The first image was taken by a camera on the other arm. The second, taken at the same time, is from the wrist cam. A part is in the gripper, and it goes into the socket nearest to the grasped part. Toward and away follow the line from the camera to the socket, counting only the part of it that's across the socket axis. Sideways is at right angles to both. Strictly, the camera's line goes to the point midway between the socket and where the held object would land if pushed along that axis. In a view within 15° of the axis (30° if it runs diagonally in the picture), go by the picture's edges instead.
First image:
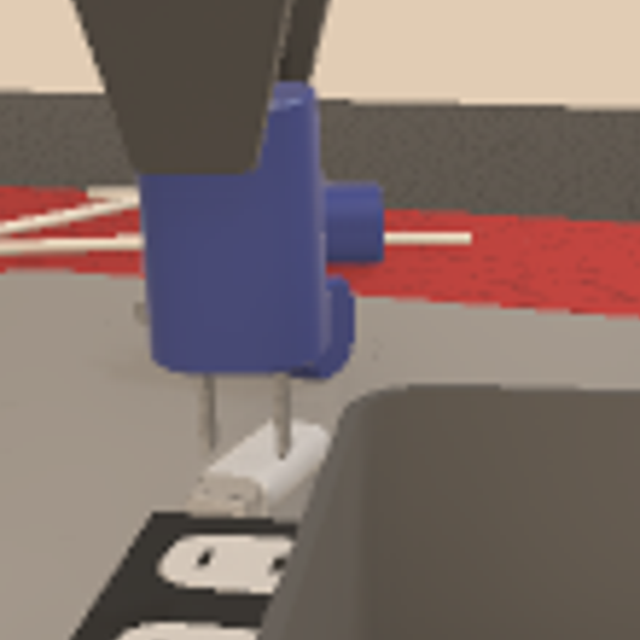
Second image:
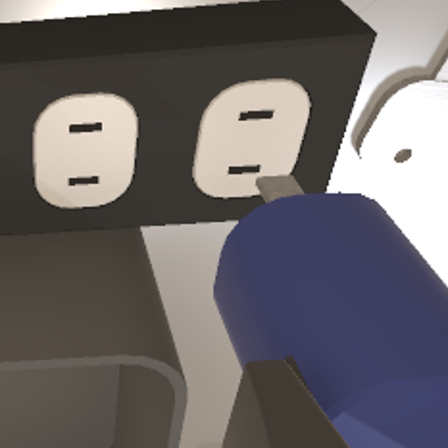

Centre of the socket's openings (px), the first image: (241, 561)
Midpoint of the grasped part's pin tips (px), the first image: (246, 451)
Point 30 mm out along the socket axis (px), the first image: (235, 393)
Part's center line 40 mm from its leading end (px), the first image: (232, 215)
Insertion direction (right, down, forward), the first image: [0.05, 0.97, 0.22]
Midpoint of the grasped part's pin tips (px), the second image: (265, 207)
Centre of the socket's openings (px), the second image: (250, 143)
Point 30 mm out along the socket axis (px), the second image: (297, 225)
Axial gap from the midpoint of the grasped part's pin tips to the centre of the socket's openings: 20.9 mm
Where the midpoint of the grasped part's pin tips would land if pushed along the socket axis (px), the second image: (236, 153)
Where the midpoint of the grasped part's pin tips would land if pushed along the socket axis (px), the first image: (250, 568)
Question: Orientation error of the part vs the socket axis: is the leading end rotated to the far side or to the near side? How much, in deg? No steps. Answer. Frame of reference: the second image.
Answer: Far side, 1 degree
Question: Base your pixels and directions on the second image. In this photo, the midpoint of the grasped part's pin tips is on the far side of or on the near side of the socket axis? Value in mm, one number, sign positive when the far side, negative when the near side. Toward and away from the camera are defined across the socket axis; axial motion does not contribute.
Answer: +0.4
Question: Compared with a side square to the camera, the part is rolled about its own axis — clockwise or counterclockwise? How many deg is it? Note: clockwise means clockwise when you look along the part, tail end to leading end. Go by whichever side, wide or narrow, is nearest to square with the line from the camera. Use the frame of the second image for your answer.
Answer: Clockwise, 33 degrees
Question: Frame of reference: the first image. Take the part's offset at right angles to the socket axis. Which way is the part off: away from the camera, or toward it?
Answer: toward
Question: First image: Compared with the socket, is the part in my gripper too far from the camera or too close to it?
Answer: It's too close to the camera.
